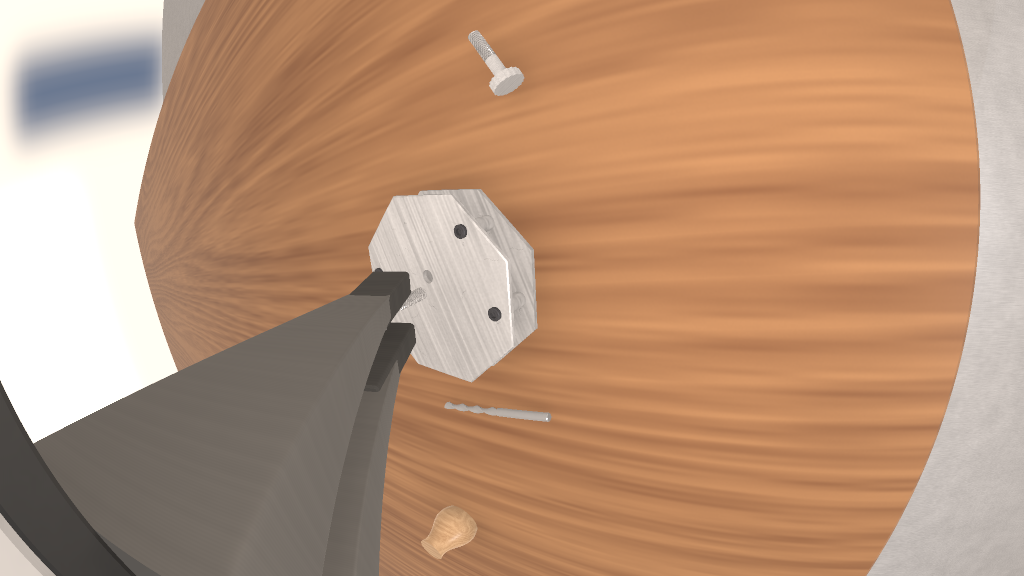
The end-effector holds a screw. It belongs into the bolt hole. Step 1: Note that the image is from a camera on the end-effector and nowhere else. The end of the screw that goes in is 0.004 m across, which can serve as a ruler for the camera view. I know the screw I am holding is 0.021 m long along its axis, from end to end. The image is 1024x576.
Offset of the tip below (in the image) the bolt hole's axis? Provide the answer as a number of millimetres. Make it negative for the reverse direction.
+4.0

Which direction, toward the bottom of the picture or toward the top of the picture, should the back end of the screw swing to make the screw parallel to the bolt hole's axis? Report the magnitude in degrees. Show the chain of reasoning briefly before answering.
Tip at [422, 293]
10 mm back along its center line: [398, 304]
If it were straight, that would be at [397, 304]
The difference has a component of 0.6 px toward the bottom of the picture
At about 3.49 px/mm, that's 0.6 / 3.49 = 0.2 mm
Its back end leans asin(0.2 / 10) = 1° that way, so its tip points toward the top of the picture
Final answer: 1° up

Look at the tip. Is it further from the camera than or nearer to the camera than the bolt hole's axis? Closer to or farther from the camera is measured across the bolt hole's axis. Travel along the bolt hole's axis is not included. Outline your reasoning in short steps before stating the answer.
Tip at [422, 293], bolt hole at [427, 276]
Gap along the axis ≈ 7.4 mm
Pushed straight in, it lands at [438, 285]
Its miss has a component of 6.6 px nearer to the camera
Scale that way ≈ 2.07 px/mm
Offset = 6.6 / 2.07 = 3.2 mm
Final answer: Nearer
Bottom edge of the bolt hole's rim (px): [430, 283]
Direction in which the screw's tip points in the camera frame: [0.54, -0.33, 0.77]
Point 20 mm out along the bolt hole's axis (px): [379, 296]
